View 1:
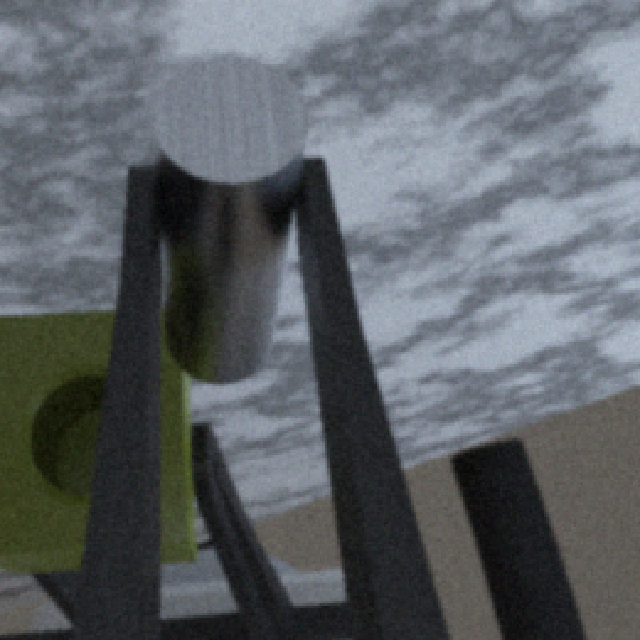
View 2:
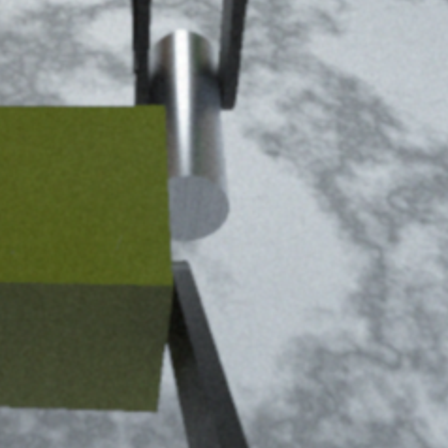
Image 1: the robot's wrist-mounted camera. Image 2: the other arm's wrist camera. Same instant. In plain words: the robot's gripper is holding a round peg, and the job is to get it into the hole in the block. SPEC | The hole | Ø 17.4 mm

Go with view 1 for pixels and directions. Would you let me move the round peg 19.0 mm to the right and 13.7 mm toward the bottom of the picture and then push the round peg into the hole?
No. That move goes the wrong way. Swing the round peg's rear end 7° toward the bottom of the picture, pivoting on its leading end. Shift the round peg 19.0 mm to the left and 13.7 mm toward the bottom of the picture. Then slide it straight in.
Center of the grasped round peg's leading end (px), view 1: (219, 333)
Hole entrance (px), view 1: (88, 432)
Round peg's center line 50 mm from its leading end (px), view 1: (229, 143)
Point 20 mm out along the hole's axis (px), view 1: (68, 402)
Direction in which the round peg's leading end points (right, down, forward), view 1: [-0.04, 0.56, 0.83]
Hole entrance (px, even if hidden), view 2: (78, 175)
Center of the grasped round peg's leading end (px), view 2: (185, 209)
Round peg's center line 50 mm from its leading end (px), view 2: (182, 72)
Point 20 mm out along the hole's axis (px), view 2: (82, 101)
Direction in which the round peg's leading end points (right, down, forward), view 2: [-0.11, 0.69, -0.71]
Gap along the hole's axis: 3.9 mm
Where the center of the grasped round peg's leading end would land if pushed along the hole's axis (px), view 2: (186, 225)
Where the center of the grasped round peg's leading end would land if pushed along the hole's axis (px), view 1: (220, 340)
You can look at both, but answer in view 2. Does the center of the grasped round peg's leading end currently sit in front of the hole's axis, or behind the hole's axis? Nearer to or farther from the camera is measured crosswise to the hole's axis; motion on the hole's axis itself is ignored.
Behind
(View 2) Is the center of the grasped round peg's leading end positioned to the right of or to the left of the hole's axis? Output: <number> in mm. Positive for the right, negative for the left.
19.3
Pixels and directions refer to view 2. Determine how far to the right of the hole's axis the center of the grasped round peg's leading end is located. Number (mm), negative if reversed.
19.3
